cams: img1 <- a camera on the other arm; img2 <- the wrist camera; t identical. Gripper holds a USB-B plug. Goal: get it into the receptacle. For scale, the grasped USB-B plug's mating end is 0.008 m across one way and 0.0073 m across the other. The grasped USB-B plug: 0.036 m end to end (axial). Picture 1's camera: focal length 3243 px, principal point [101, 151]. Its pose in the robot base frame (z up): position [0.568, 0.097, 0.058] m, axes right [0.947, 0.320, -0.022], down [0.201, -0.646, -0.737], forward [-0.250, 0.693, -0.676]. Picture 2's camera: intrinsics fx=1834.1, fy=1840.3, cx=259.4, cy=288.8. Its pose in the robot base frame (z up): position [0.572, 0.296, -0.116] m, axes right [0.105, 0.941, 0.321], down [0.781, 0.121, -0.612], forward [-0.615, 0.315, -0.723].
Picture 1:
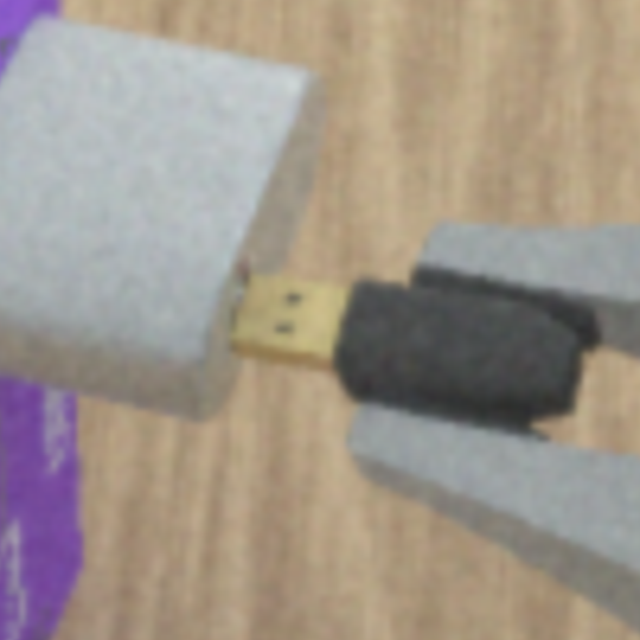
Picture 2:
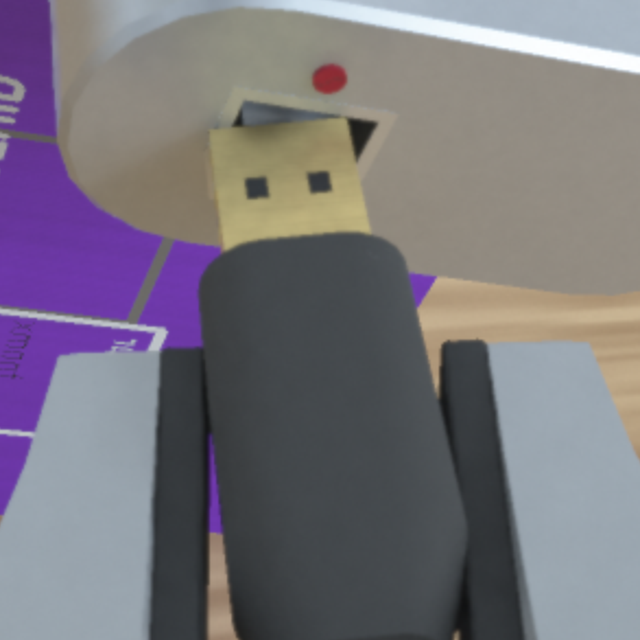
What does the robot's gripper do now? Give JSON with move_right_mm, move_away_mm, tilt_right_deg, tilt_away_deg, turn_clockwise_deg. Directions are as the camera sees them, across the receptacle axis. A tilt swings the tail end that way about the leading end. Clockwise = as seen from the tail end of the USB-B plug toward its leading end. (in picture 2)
{"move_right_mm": 0.8, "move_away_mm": -0.4, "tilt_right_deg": -1, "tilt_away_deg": 7, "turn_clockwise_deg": 20}
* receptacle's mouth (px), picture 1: [241, 311]
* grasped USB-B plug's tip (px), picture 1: [245, 320]
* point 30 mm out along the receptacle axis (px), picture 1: [516, 372]
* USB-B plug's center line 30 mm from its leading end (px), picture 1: [517, 366]
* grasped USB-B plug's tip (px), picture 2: [278, 168]
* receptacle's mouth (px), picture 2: [290, 154]
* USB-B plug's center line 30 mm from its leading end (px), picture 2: [347, 576]
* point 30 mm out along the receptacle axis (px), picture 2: [360, 603]
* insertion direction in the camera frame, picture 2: [-0.11, -0.78, 0.61]
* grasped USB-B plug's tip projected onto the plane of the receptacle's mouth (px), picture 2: [277, 161]
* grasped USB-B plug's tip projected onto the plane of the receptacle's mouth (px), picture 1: [240, 319]

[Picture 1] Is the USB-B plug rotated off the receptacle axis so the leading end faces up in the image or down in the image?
down

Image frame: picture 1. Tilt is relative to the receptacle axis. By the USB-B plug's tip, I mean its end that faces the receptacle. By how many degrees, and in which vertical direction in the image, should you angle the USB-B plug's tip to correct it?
3° up
